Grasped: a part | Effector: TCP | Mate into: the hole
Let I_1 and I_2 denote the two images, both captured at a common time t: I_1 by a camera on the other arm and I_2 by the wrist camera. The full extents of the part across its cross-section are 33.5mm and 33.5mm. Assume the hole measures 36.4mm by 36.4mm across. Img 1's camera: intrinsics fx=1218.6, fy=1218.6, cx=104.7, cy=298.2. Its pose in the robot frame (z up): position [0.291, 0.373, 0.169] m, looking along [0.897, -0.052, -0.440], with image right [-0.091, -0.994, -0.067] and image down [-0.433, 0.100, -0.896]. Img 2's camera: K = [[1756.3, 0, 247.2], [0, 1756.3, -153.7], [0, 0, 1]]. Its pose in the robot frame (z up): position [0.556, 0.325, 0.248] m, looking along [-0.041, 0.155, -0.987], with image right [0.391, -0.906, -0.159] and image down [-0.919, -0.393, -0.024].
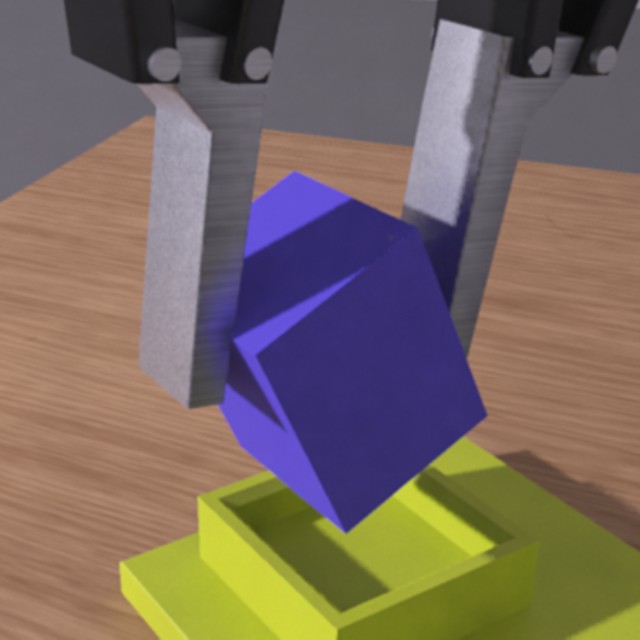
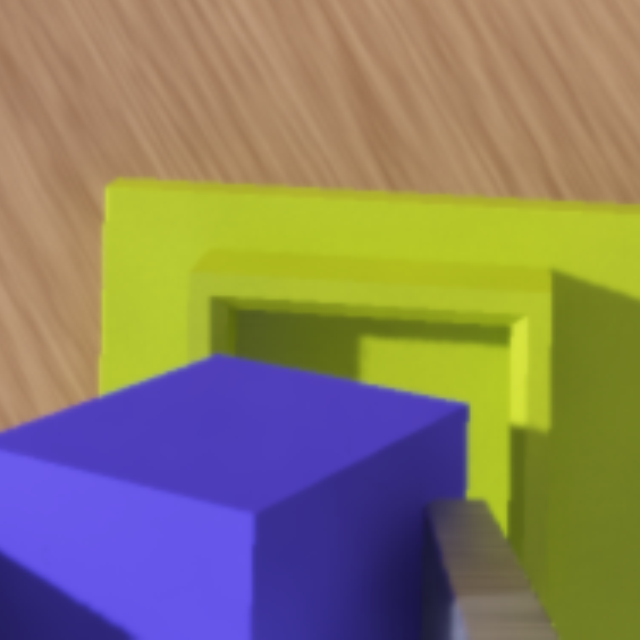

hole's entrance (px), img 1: [361, 517]
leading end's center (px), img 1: [358, 432]
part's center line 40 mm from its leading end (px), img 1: [285, 274]
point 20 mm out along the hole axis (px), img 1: [363, 430]
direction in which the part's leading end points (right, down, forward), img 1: [0.42, 0.72, 0.55]
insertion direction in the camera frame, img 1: [0.07, 0.90, 0.44]
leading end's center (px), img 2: [333, 524]
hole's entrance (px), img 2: [363, 465]
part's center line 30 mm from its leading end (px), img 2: [185, 607]
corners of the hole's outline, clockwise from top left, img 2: [224, 311], [511, 330], [505, 623], [218, 597]
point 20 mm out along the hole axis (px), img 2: [346, 521]
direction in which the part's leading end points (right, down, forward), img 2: [0.54, 0.04, 0.84]
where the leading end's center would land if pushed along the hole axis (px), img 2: [351, 467]
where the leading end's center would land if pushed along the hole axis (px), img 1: [356, 520]
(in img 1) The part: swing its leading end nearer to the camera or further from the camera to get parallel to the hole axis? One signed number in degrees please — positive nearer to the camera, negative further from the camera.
15
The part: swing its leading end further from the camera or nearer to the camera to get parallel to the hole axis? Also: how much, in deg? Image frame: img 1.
nearer, 15°
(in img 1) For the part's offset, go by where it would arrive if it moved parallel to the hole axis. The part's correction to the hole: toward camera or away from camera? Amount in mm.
Away from camera, 1.2 mm.
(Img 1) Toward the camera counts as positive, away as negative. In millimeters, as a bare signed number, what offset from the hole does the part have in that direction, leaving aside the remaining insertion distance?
1.2
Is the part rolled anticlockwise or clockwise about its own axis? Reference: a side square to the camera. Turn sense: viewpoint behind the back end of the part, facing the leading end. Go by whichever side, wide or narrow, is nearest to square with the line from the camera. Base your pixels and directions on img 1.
anticlockwise
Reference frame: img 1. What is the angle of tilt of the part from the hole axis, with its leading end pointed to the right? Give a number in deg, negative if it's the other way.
19
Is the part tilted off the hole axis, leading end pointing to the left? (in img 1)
no
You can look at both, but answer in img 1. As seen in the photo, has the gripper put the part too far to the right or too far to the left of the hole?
It has put it too far to the left.
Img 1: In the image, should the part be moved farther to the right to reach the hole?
Yes
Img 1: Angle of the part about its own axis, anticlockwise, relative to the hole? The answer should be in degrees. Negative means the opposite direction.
0
